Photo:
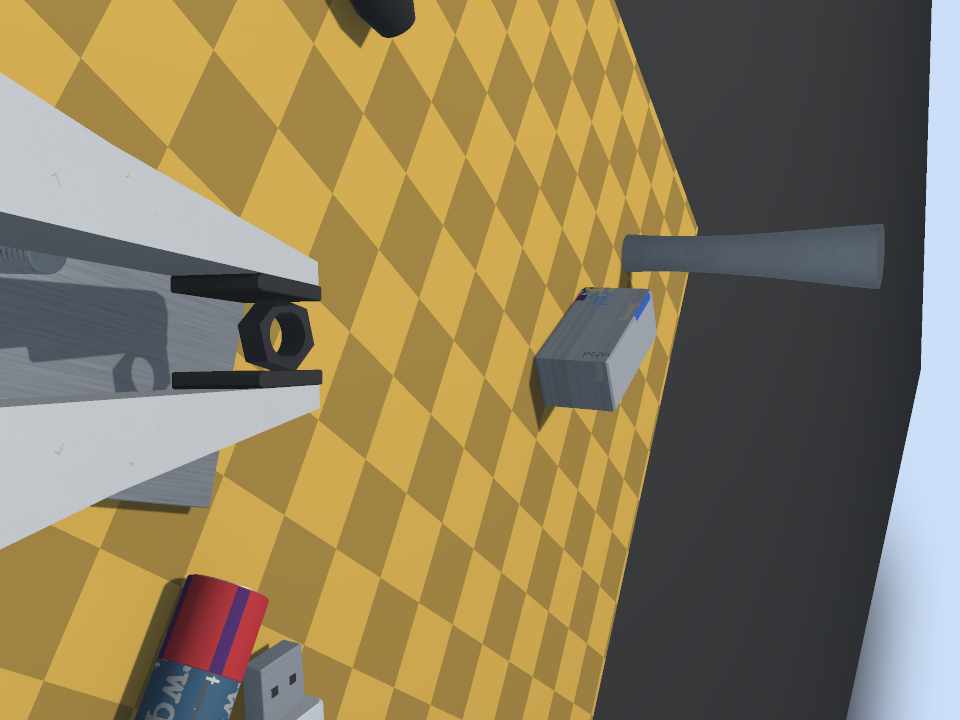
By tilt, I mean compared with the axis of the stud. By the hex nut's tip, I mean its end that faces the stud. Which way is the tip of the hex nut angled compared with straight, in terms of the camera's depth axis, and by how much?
Away from the camera, 10°
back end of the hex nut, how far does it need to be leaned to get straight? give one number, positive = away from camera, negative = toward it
+10°
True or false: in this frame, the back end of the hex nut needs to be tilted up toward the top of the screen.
False
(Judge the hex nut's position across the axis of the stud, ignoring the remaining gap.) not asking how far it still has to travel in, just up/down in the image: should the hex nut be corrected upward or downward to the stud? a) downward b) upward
b
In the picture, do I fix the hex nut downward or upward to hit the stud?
Fix it upward in the picture.
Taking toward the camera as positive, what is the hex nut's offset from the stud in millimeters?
-37.5 mm
